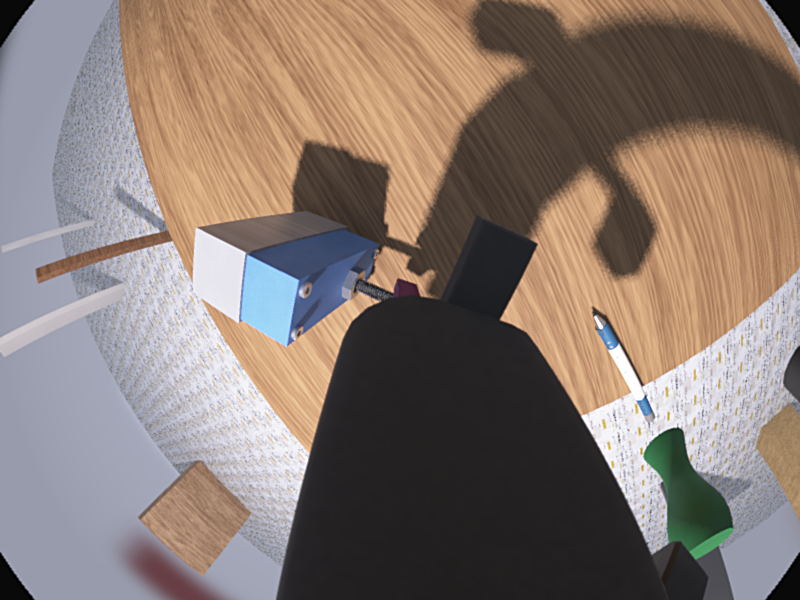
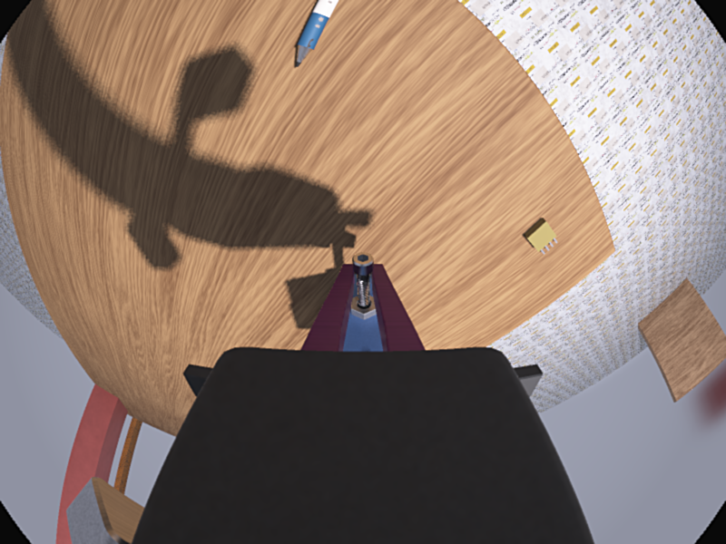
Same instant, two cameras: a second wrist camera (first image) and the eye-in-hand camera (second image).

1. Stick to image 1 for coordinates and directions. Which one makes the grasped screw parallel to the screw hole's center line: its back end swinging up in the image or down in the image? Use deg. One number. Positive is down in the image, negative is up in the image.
0

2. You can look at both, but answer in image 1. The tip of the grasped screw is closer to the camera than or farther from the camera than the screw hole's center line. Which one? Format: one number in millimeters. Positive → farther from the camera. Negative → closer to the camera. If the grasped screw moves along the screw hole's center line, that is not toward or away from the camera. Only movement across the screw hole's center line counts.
0.8

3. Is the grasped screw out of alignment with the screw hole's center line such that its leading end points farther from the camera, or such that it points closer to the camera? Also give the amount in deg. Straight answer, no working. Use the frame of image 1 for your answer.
Farther, 1 degree
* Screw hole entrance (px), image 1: (358, 285)
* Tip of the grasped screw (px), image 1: (359, 284)
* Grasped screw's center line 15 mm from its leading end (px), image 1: (382, 295)
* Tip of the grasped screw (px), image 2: (364, 302)
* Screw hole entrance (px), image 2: (364, 303)
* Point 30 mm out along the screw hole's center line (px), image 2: (363, 269)
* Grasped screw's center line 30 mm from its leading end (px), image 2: (363, 268)
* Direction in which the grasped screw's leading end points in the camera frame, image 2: [0.02, 0.73, 0.68]
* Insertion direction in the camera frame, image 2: [0.01, 0.74, 0.67]
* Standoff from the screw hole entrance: 0.2 mm
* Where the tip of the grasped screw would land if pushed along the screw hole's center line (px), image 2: (364, 302)
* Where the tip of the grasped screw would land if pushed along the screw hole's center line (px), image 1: (358, 284)
